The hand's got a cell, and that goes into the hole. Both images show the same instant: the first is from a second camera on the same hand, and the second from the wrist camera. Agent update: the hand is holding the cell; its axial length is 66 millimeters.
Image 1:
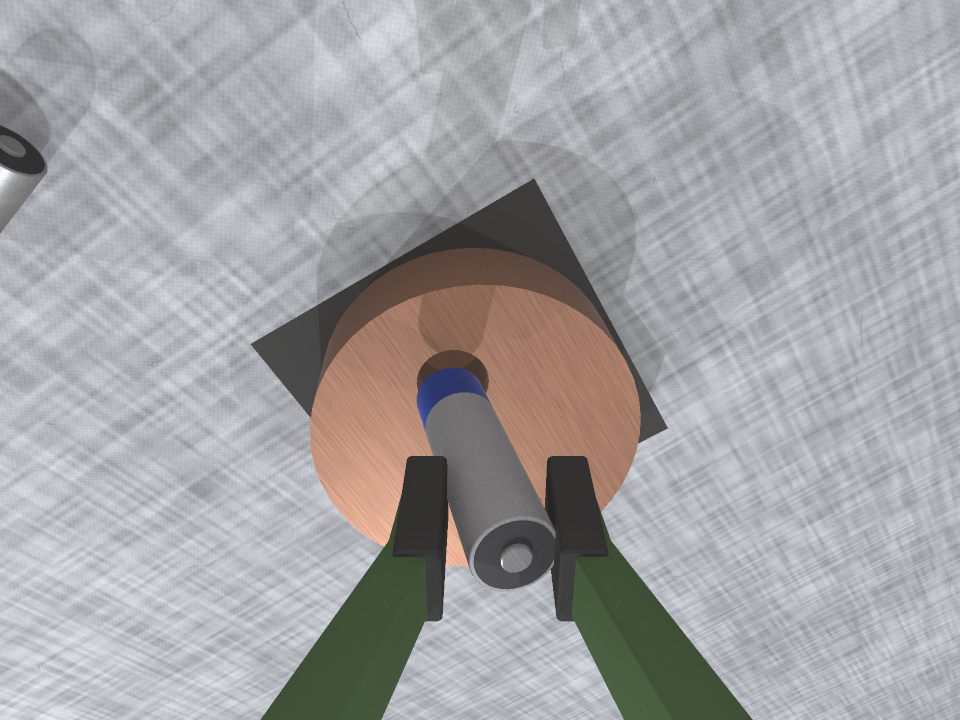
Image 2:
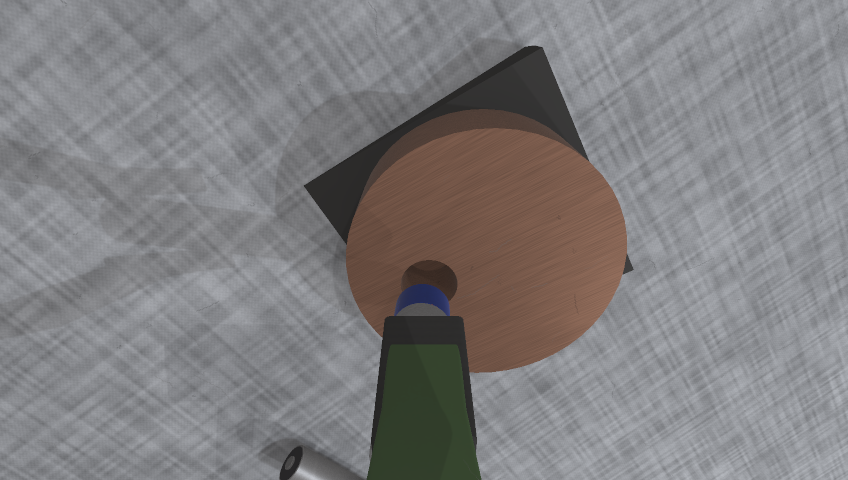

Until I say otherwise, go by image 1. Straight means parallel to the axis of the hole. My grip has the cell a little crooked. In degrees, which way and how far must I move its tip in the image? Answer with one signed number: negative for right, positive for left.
-9°
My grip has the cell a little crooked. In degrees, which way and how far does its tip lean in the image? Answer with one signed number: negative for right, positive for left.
9°
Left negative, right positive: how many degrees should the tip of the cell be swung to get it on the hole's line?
9°
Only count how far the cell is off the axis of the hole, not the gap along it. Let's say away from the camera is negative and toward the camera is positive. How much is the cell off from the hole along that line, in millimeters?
+2.3 mm
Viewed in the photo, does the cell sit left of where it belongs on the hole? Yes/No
Yes
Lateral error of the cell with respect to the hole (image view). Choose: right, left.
Left
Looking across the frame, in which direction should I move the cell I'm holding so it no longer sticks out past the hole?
To the right.
